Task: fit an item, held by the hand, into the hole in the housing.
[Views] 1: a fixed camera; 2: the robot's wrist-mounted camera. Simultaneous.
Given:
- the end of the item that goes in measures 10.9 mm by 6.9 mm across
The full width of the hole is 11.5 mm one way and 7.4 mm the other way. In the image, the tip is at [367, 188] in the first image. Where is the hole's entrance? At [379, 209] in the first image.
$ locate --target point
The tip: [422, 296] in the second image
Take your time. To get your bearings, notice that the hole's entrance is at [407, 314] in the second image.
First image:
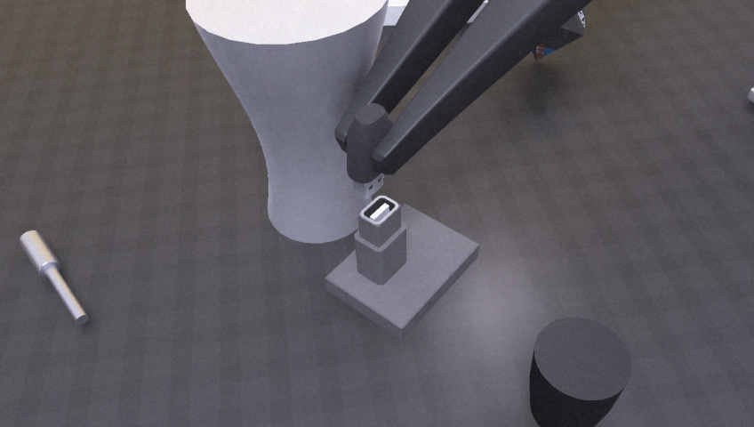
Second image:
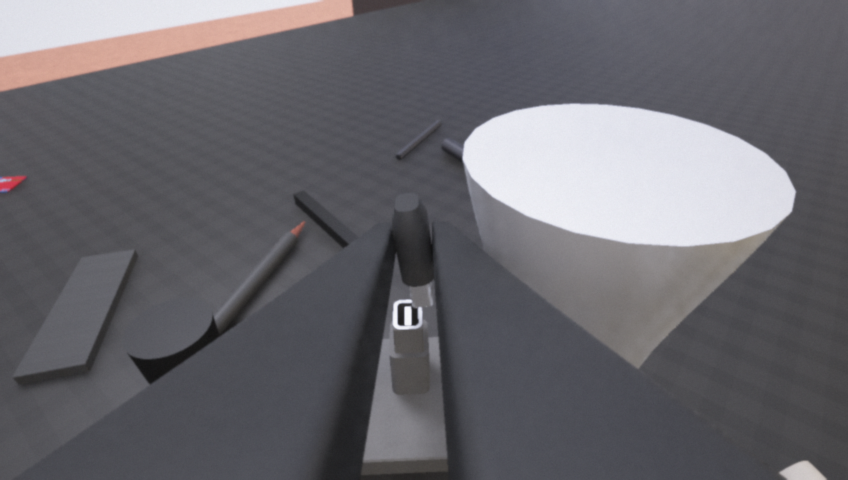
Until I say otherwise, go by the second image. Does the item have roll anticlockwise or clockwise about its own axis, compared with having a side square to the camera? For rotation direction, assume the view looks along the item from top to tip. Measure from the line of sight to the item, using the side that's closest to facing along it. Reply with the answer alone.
Clockwise
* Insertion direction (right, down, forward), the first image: [0.04, 0.68, 0.73]
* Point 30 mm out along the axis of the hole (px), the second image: [404, 244]
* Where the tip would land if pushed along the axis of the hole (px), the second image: [423, 313]
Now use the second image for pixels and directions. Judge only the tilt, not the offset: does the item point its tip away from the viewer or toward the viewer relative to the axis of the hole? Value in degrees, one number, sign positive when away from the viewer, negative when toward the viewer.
-1
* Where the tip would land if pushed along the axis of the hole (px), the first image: [368, 203]
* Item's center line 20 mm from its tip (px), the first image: [368, 150]
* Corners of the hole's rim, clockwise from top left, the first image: [361, 214], [381, 196], [396, 205], [377, 223]
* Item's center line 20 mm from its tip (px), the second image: [414, 248]
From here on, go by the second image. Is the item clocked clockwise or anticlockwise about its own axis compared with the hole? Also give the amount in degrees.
Clockwise, 1 degree
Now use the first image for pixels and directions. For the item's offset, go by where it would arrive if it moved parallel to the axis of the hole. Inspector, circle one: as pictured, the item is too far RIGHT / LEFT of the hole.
Left
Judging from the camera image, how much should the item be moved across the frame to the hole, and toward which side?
4.0 mm toward the right
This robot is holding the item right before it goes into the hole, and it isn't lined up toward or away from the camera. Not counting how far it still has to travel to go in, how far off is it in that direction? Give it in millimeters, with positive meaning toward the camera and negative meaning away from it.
-3.5 mm
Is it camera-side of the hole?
No.
